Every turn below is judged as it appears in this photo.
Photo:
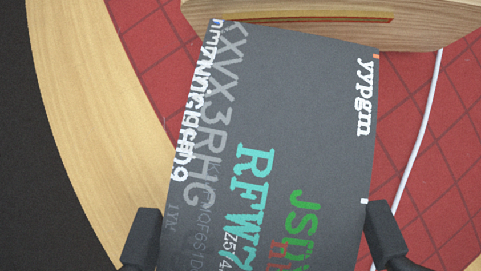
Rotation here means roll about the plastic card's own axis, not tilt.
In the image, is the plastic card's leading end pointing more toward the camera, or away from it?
away
